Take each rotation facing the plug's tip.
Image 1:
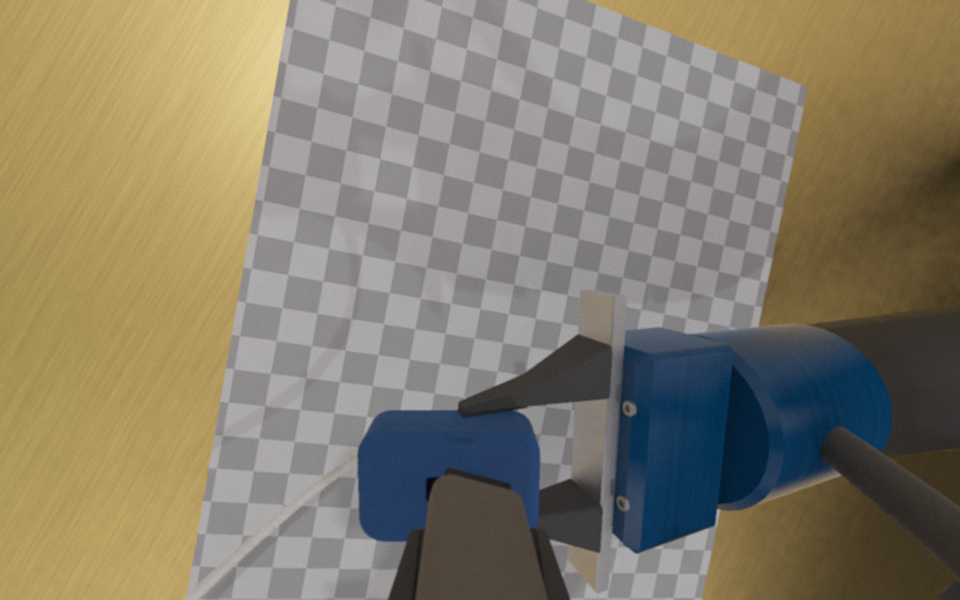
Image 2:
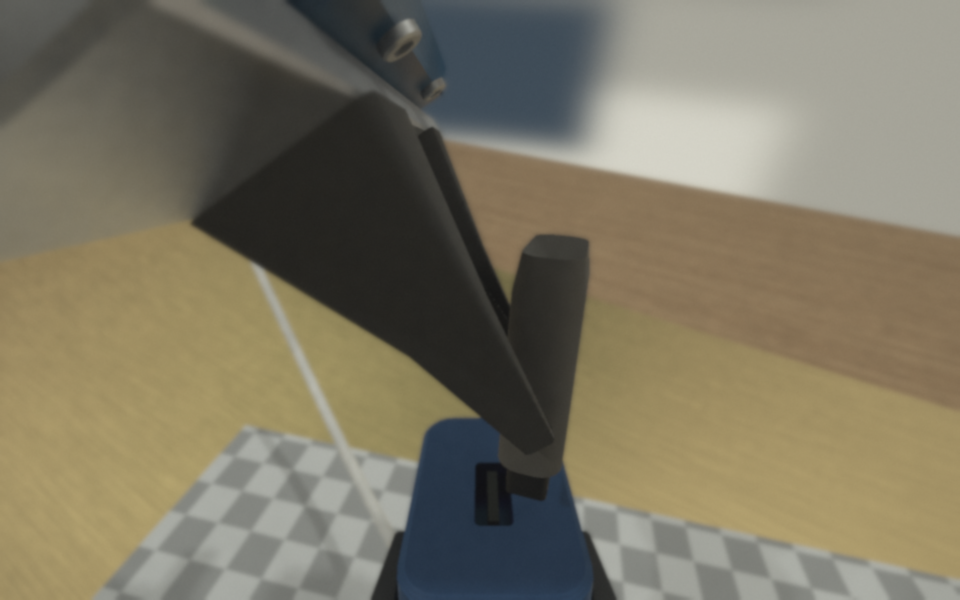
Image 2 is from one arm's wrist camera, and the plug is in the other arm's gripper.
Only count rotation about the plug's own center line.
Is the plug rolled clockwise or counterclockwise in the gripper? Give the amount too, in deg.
Counterclockwise, 16°
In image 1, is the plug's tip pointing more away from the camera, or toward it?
Away
